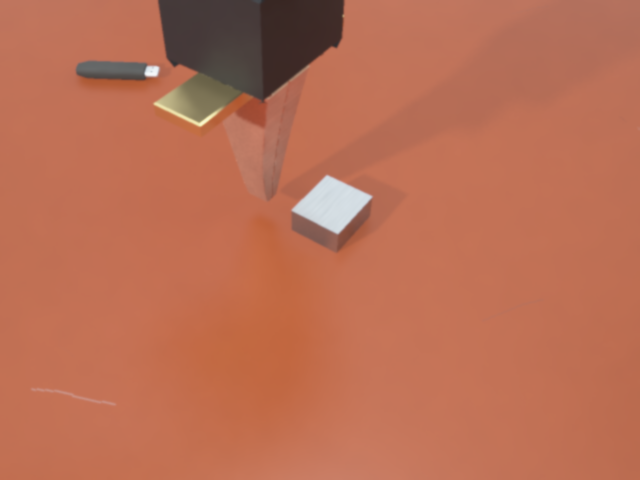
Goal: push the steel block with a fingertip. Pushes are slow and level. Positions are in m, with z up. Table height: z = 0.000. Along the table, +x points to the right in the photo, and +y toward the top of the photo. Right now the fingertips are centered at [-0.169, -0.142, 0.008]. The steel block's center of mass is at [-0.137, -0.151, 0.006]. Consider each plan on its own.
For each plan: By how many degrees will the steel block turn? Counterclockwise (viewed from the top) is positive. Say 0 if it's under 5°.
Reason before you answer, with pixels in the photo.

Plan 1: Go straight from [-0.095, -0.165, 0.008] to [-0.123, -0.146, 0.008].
Center of mass: [331, 213]
Path: [426, 234] to [362, 204]
Looking along the push, its line passes 0.012 m right of the center of mass.
Pushing on the right turns it counterclockwise.
Answer: 17

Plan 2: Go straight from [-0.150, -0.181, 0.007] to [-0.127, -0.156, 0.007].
Center of mass: [331, 213]
Path: [302, 261] to [354, 220]
Looking along the push, its line passes 0.011 m right of the center of mass.
Pushing on the right turns it counterclockwise.
Answer: 32

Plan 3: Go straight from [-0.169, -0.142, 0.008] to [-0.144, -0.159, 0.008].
Center of mass: [331, 213]
Path: [262, 194] to [316, 222]
Looking along the push, its line passes 0.011 m right of the center of mass.
Pushing on the right turns it counterclockwise.
Answer: 34

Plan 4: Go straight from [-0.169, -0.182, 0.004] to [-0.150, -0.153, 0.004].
Center of mass: [331, 213]
Path: [256, 266] to [303, 219]
Looking along the push, its line passes 0.009 m left of the center of mass.
Pushing on the left turns it clockwise.
Answer: -10

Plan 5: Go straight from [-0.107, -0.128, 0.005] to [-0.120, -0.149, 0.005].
Center of mass: [331, 213]
Path: [393, 182] to [367, 212]
Looking along the push, its line passes 0.012 m left of the center of mass.
Pushing on the left turns it clockwise.
Answer: -12
